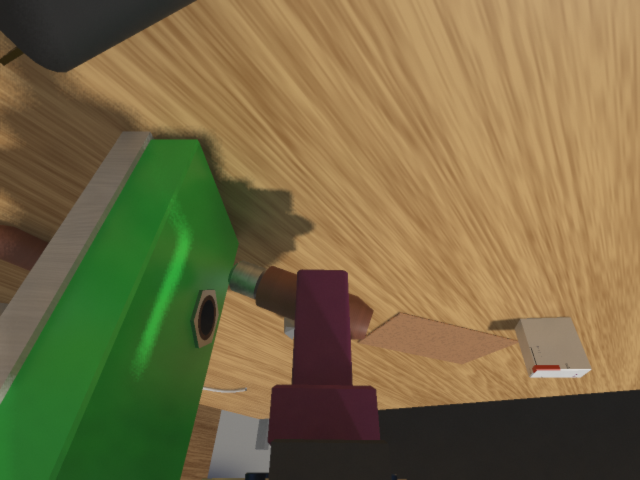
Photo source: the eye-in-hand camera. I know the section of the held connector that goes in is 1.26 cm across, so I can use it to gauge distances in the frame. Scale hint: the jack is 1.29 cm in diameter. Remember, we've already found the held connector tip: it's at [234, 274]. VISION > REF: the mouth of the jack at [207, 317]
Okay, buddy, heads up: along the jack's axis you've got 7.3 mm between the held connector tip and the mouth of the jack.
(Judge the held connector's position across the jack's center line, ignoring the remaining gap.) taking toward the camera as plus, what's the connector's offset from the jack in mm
-5.5 mm
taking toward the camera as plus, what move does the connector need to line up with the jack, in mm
+5.5 mm
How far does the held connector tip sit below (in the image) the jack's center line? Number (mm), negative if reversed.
-16.7
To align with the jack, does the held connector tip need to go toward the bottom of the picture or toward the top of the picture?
Down
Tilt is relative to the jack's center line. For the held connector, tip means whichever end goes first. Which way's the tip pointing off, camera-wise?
Away from the camera.
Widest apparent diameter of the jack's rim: 36 px
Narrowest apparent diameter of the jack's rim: 13 px
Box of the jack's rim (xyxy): [200, 299, 214, 335]
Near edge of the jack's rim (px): [200, 318]
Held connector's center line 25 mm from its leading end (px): [292, 295]
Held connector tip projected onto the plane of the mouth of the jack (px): [216, 273]
